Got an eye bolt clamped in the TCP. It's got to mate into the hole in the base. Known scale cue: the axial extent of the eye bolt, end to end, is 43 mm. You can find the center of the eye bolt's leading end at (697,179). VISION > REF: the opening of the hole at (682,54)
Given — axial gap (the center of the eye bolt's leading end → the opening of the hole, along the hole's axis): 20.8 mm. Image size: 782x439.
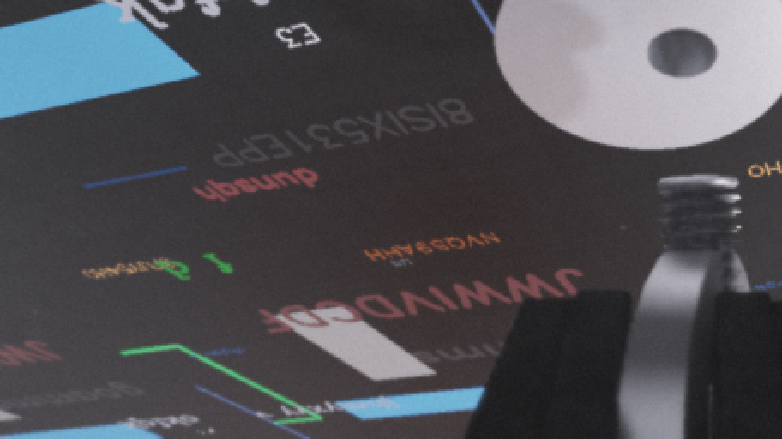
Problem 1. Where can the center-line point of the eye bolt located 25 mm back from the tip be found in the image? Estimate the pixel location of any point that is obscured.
(704,431)
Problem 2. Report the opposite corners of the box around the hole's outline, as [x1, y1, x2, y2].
[646, 28, 717, 78]
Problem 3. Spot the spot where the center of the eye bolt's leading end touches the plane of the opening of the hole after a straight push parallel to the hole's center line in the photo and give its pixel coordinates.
(695,53)
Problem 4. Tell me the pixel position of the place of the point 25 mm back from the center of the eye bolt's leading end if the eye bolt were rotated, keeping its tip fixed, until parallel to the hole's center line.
(702,428)
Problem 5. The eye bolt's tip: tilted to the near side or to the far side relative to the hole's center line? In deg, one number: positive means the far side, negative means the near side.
-28
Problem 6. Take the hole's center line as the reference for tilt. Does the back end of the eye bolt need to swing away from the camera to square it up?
No
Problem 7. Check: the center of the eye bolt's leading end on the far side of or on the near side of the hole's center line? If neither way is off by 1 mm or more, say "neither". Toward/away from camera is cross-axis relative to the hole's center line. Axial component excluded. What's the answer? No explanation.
neither
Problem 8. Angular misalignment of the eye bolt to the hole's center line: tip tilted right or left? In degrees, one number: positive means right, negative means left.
-1
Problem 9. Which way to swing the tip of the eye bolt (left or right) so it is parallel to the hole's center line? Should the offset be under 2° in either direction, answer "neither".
neither
